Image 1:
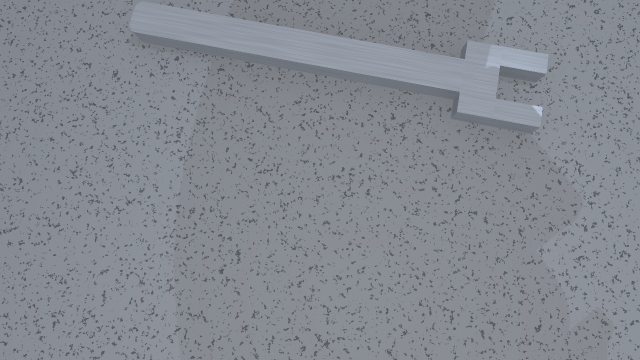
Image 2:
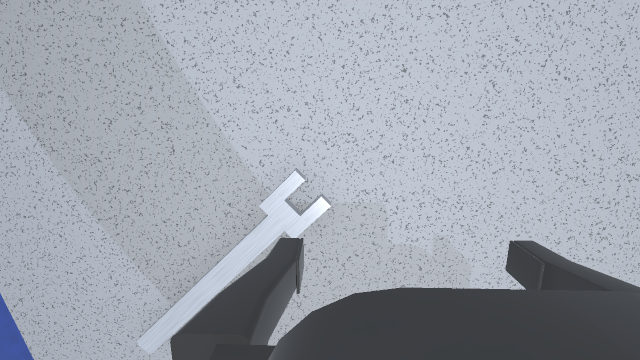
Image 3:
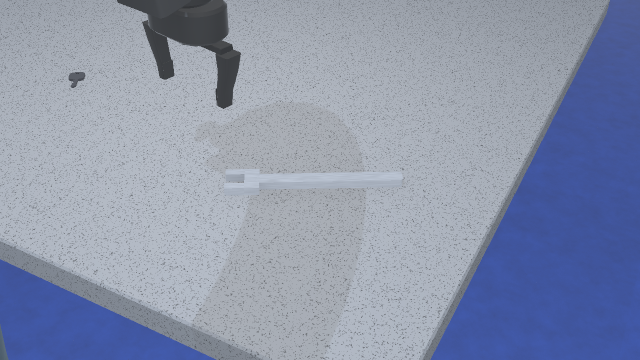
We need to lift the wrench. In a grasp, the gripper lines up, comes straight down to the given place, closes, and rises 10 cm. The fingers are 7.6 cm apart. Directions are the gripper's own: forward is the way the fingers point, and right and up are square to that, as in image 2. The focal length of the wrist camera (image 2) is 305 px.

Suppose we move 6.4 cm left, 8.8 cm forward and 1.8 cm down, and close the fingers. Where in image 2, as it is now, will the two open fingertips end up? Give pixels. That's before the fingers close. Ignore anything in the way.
(221, 218) and (332, 219)

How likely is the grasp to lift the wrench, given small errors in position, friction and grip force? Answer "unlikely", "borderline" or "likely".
borderline

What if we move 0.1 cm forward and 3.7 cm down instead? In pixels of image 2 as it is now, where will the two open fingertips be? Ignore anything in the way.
(305, 334) and (493, 338)

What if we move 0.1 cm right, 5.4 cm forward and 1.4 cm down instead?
(313, 232) and (450, 234)
